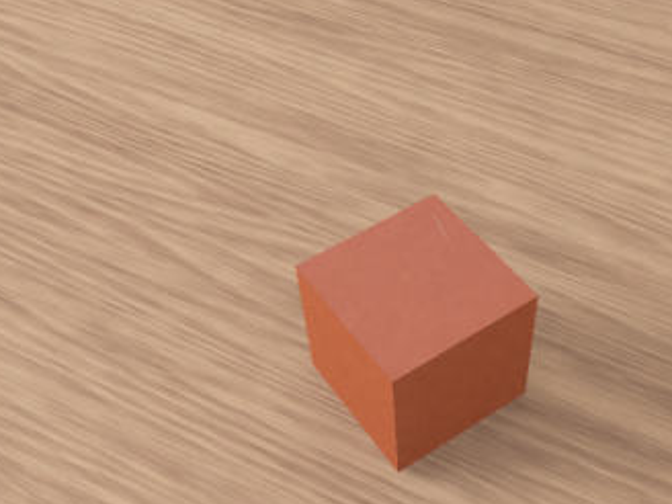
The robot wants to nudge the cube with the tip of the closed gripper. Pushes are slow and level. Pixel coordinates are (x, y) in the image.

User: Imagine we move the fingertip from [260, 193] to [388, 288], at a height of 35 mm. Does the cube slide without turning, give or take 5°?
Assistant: Yes.
